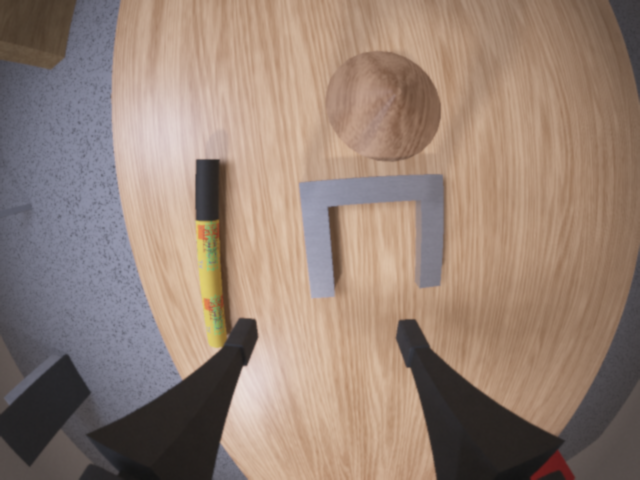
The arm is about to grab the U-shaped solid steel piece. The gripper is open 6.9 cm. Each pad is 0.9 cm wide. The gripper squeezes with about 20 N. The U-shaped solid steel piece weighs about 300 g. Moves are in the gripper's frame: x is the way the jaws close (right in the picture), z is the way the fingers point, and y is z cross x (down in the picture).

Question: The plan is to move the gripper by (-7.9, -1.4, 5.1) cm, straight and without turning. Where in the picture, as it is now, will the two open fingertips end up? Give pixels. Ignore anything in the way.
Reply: (172, 263) and (260, 266)

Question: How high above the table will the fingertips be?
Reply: 1.1 cm

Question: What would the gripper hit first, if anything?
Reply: Nothing
